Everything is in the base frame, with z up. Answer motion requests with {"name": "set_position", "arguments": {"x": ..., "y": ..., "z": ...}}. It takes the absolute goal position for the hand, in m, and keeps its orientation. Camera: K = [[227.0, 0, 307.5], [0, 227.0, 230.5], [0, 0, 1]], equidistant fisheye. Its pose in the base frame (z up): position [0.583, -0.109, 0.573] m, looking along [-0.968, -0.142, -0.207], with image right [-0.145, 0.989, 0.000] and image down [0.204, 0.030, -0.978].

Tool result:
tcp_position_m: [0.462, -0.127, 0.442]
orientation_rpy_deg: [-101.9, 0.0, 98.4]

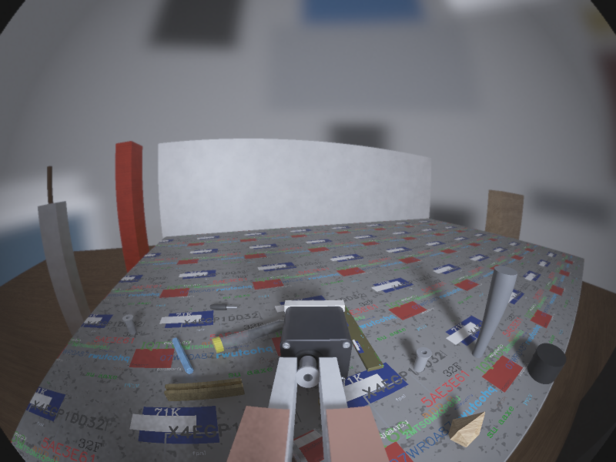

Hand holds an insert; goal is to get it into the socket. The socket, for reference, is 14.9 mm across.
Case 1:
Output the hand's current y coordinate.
-0.127
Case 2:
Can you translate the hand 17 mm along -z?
{"name": "set_position", "arguments": {"x": 0.462, "y": -0.127, "z": 0.425}}
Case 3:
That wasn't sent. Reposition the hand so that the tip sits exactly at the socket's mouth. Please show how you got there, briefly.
Now at [0.462, -0.127, 0.442]
Move by [-0.009, -0.001, -0.007]
x: 0.462 - 0.009 = 0.453
y: -0.127 - 0.001 = -0.128
z: 0.442 - 0.007 = 0.435
Answer: {"name": "set_position", "arguments": {"x": 0.453, "y": -0.128, "z": 0.435}}
